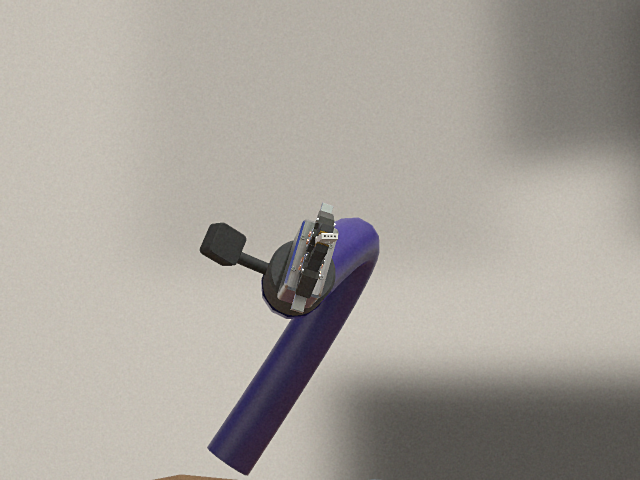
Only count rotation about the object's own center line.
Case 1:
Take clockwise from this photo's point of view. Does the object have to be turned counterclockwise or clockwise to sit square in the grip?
clockwise
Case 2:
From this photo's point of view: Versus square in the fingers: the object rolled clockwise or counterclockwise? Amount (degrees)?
counterclockwise, 18°
